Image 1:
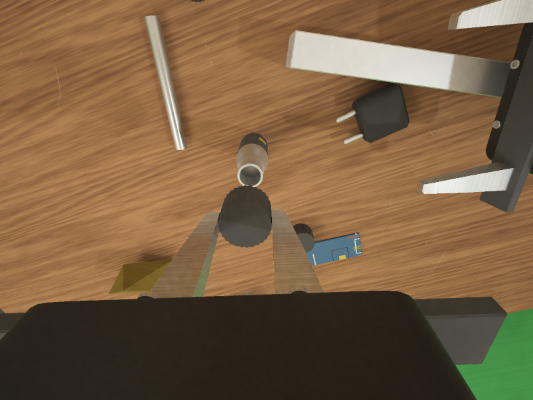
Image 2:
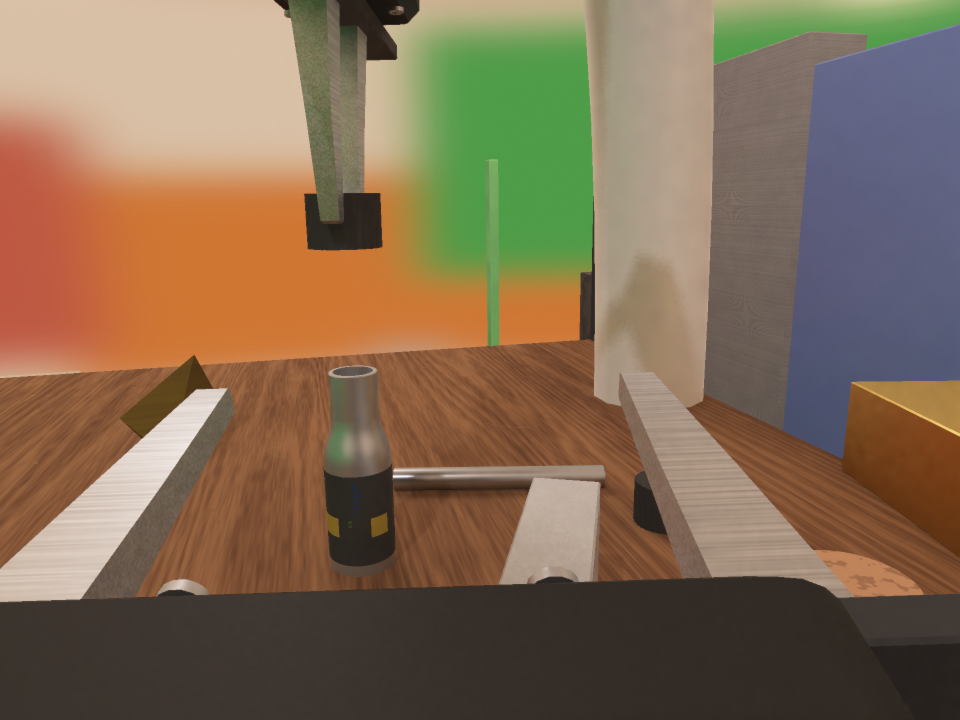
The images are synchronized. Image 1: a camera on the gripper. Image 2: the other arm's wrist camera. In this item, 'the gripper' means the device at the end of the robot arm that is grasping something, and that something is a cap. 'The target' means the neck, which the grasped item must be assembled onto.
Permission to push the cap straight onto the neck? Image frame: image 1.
Yes. It's lined up and straight, so guide it straight on.
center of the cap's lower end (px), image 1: (247, 207)
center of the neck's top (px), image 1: (250, 176)
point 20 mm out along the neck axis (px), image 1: (248, 189)
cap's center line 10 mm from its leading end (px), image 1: (245, 217)
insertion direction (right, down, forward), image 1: [-0.01, -0.45, 0.89]
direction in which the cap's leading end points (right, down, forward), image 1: [-0.01, -0.45, 0.89]
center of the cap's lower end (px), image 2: (345, 247)
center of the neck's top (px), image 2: (352, 371)
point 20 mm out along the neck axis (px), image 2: (349, 312)
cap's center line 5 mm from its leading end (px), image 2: (344, 232)
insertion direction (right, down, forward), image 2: [0.02, 0.98, 0.22]
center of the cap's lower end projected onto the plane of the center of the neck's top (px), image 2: (352, 371)
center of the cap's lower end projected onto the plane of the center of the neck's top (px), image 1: (250, 176)
